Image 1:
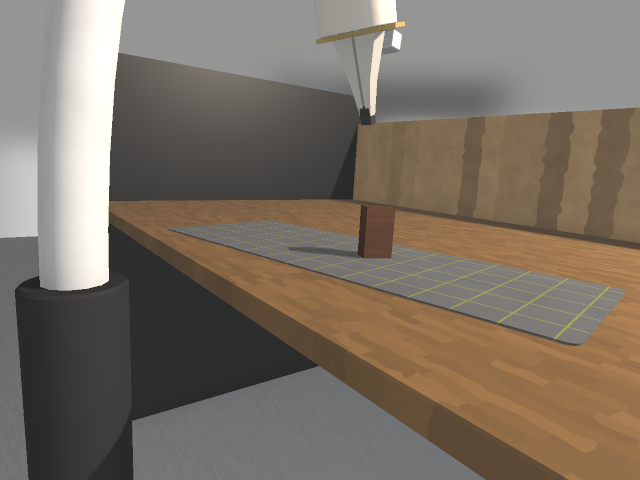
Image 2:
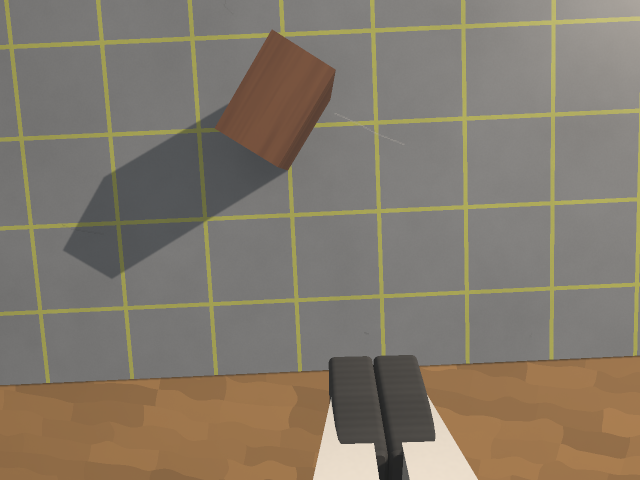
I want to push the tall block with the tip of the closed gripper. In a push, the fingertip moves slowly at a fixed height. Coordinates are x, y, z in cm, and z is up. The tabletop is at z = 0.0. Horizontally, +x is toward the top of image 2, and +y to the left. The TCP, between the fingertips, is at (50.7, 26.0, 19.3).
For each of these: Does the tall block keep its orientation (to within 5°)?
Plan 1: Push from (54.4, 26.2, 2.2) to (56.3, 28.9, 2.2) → No.
